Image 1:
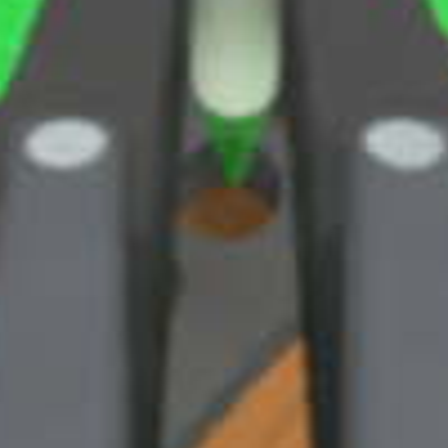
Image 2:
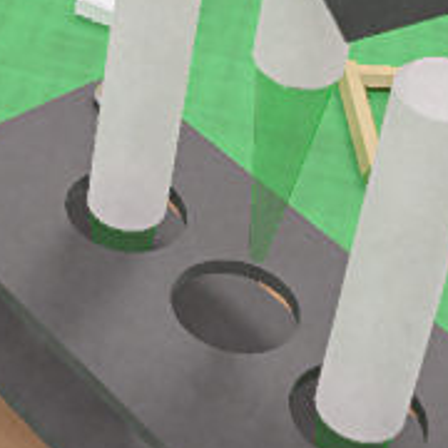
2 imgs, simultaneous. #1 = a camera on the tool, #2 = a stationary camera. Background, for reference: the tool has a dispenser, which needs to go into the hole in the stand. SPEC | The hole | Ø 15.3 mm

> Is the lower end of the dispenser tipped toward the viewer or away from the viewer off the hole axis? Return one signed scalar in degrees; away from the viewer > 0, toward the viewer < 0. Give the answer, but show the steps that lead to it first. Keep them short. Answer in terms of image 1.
Lower end at (235, 177)
30 mm back along its center line: (235, 76)
If it were straight, that would be at (235, 76)
The difference has a component of 0.0 px away from the viewer
At about 7.75 px/mm, that's 0.0 / 7.75 = 0.0 mm
Its top leans asin(0.0 / 30) = 0° that way
Final answer: 0
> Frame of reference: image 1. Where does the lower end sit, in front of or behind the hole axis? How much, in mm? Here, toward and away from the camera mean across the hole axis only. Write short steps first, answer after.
Image 1: lower end at (235, 177), hole at (228, 187)
Image 2: lower end at (257, 257), hole at (235, 305)
Let g be the gap along the axis, d the offset away from image 1's camera, and s the offset to the right in image 1
s ≈ 0.9 mm
In image 1 it looks 1.3 mm out along the axis: 0.38 g + 0.93 d - 0.01 s = 1.3
In image 2 it looks 6.0 mm out along the axis: 0.71 g - 0.09 d + 0.69 s = 6.0
Solving: g = 7.4 mm, d = -1.6 mm
Final answer: in front, 1.6 mm
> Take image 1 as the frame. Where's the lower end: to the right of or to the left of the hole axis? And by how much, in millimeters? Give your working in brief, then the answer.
Lower end at (235, 177), hole at (228, 187)
Gap along the axis ≈ 7.3 mm
Pushed straight in, it lands at (235, 197)
Its miss has a component of 6.6 px to the right
Scale that way ≈ 7.08 px/mm
Offset = 6.6 / 7.08 = 0.9 mm
Final answer: right, 0.9 mm
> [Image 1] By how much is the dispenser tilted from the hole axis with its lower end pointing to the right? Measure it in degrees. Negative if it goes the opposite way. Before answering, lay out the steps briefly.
Lower end at (235, 177)
30 mm back along its center line: (235, 76)
If it were straight, that would be at (235, 76)
The difference has a component of 0.0 px to the left
At about 8.53 px/mm, that's 0.0 / 8.53 = 0.0 mm
Its top leans asin(0.0 / 30) = 0° that way
Final answer: 0
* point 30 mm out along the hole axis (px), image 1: (227, 92)
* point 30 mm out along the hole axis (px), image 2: (274, 111)
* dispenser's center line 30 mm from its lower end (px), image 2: (299, 56)
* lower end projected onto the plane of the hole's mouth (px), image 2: (248, 301)
